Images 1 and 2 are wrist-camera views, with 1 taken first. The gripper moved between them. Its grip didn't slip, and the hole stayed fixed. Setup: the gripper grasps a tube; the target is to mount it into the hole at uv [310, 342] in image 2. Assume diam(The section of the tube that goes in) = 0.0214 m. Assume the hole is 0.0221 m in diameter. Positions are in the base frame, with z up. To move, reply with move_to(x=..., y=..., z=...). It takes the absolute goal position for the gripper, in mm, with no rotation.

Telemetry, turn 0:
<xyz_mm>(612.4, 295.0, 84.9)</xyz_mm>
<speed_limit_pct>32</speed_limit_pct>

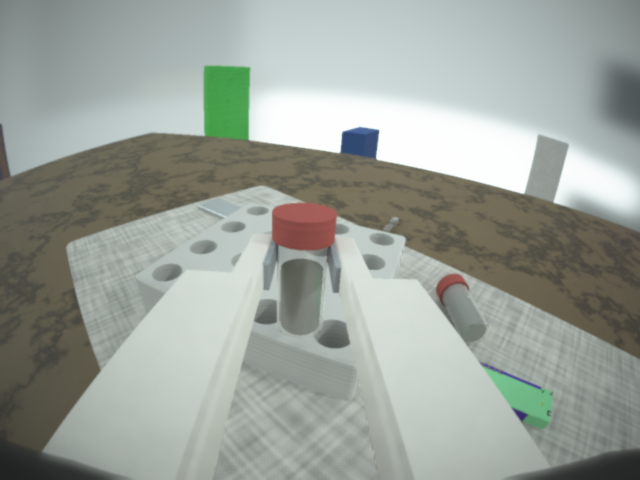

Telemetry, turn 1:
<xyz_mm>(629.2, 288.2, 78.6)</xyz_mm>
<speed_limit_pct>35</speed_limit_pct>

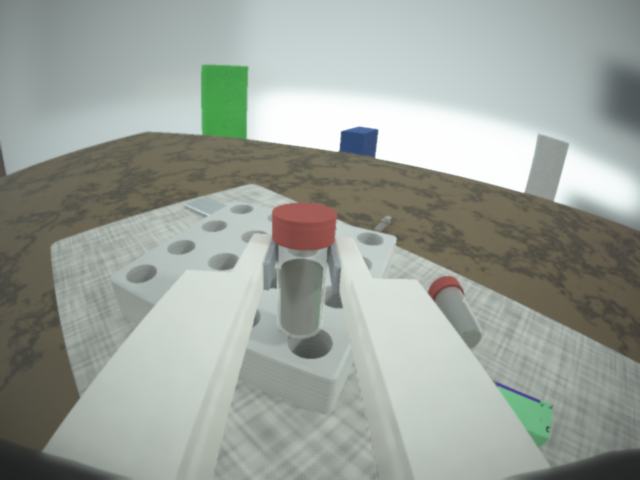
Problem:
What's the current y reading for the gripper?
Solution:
288.2
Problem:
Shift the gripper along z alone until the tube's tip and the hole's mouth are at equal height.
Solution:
move_to(x=629.2, y=288.2, z=71.0)
